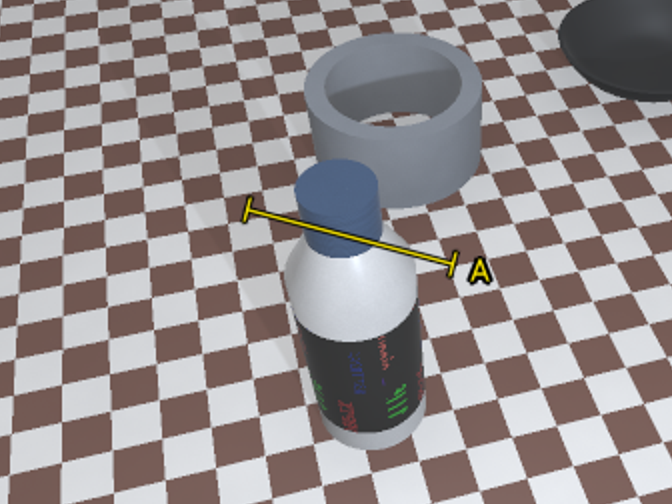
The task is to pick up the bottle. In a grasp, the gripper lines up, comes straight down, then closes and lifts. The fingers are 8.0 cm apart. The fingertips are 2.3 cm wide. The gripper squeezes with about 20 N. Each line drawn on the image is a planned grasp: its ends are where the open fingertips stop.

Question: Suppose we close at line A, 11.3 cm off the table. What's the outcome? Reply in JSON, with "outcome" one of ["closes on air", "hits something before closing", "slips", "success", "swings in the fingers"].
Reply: {"outcome": "success"}
